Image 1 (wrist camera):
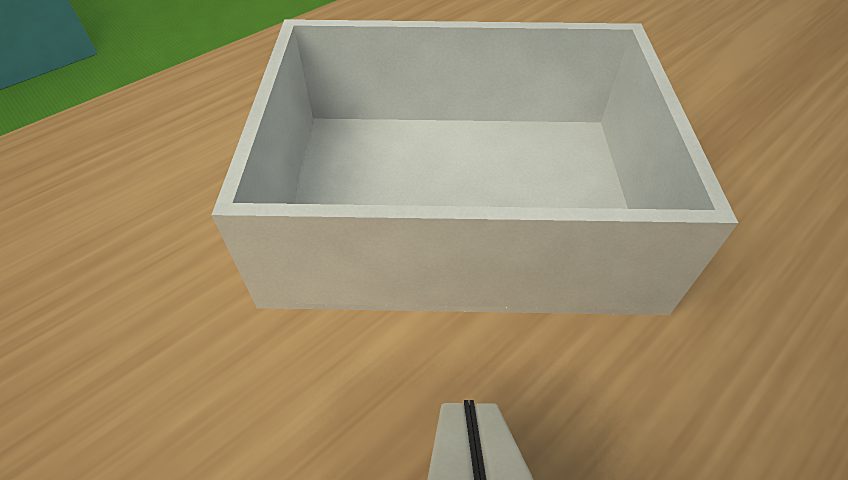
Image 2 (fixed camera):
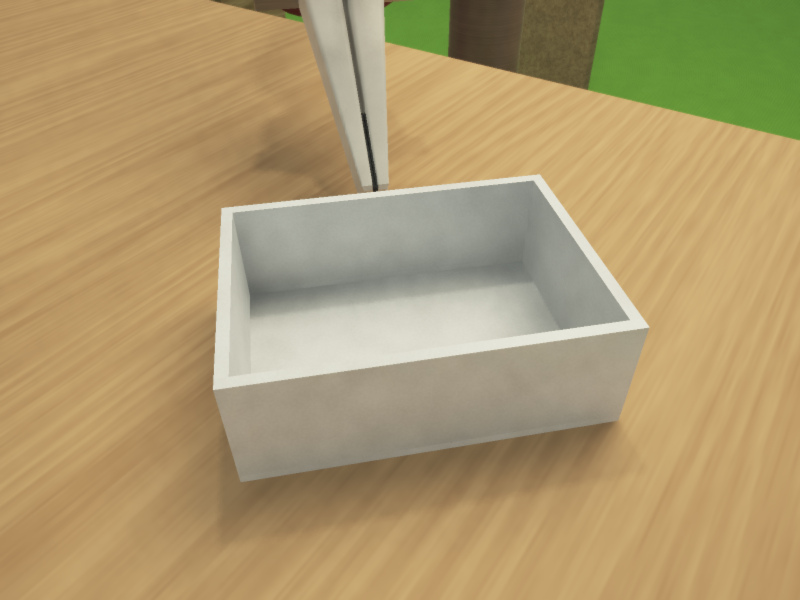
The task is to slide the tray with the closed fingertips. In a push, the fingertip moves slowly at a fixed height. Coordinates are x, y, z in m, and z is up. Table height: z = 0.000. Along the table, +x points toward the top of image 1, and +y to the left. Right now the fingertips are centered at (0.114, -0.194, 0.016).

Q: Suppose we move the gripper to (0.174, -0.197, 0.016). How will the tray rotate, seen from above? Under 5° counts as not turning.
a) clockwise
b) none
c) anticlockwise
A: b

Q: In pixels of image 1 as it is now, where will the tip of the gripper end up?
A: (465, 229)

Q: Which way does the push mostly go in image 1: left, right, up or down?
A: up
